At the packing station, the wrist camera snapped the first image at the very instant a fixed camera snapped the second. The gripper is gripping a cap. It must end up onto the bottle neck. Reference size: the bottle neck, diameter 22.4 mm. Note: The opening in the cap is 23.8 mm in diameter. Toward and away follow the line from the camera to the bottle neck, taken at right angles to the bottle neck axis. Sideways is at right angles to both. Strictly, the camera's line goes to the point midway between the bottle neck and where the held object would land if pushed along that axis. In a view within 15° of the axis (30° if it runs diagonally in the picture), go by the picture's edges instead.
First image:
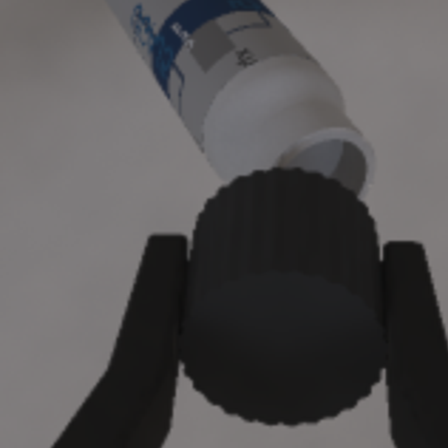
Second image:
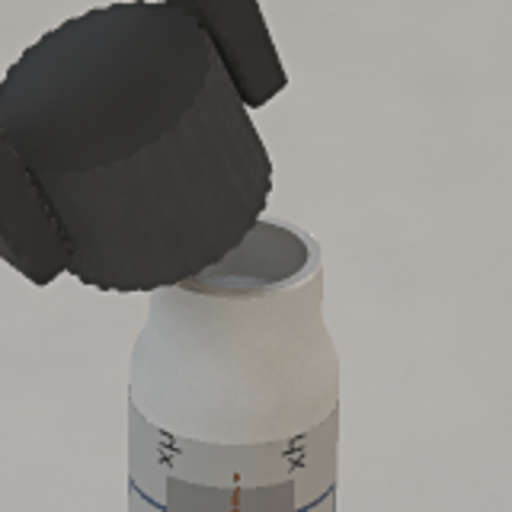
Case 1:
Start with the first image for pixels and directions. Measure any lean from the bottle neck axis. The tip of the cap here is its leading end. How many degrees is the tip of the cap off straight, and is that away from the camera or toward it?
13°, away from the camera

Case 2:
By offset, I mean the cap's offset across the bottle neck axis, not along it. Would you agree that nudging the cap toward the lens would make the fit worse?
Yes

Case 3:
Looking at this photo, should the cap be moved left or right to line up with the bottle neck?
It should be moved right.

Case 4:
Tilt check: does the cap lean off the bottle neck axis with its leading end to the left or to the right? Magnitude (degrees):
Right, 23°

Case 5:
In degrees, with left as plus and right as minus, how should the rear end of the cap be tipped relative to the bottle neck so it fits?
-23°
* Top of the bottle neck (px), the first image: (320, 185)
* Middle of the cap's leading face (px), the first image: (285, 242)
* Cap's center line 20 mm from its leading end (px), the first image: (282, 341)
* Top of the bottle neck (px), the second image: (236, 252)
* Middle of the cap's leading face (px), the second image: (163, 205)
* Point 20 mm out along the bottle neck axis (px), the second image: (239, 114)
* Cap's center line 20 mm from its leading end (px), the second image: (105, 96)
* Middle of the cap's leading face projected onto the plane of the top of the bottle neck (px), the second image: (162, 276)
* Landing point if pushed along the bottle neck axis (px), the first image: (259, 202)

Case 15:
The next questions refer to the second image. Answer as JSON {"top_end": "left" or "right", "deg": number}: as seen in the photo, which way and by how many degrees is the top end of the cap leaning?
{"top_end": "left", "deg": 21}

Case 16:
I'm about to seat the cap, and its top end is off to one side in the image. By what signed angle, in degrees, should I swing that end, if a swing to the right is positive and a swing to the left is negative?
21°
